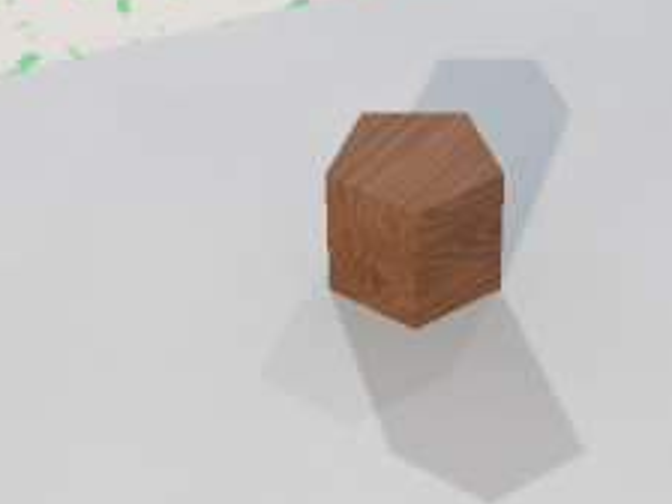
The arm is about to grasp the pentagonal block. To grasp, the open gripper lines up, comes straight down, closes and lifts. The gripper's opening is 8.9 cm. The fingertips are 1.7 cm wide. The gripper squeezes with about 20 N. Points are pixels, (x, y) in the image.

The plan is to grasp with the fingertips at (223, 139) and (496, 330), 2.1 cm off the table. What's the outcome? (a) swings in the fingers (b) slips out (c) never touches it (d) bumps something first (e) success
e
